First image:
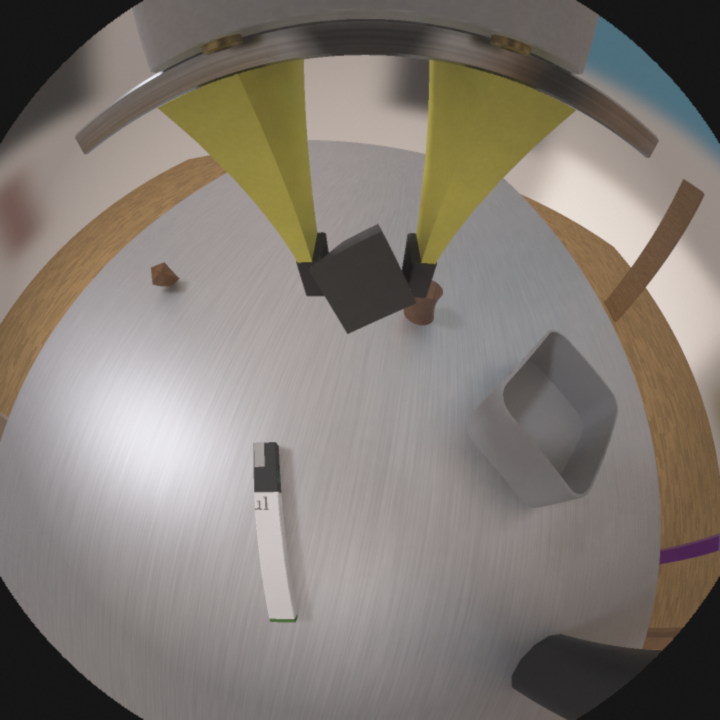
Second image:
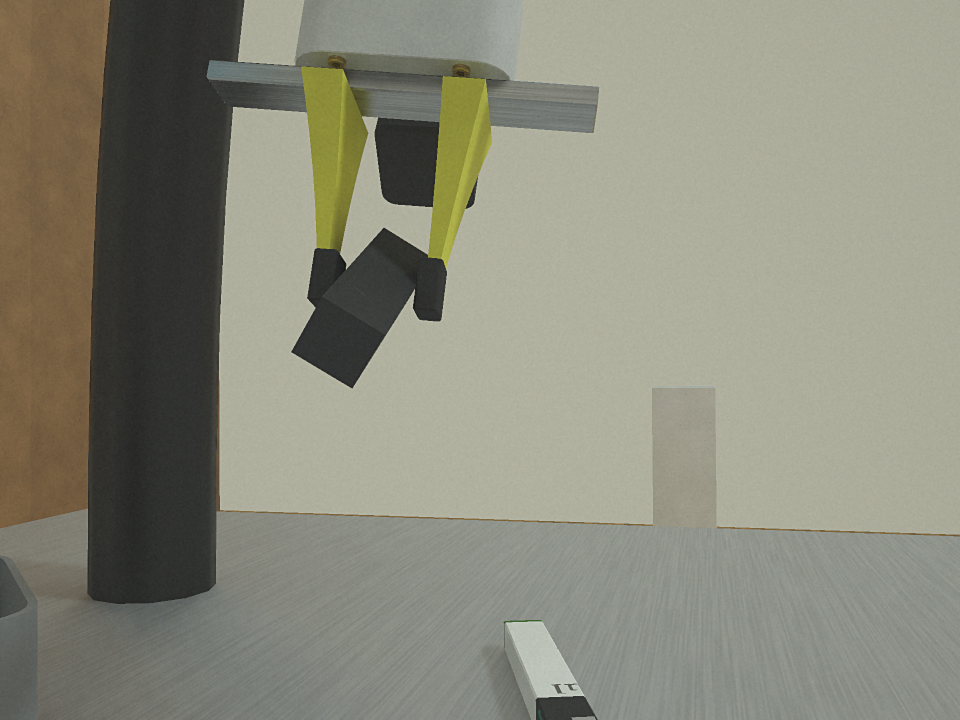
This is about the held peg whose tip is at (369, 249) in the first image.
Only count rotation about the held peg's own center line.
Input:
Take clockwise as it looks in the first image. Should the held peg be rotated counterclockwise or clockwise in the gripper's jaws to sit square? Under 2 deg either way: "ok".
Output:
clockwise
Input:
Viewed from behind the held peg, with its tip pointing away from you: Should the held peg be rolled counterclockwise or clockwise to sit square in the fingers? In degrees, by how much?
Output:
28 deg clockwise
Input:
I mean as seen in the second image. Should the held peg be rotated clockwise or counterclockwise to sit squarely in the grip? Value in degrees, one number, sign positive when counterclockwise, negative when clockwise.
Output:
28
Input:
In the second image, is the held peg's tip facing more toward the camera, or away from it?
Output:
toward
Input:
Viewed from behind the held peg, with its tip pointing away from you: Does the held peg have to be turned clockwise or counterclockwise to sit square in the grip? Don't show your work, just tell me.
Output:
clockwise
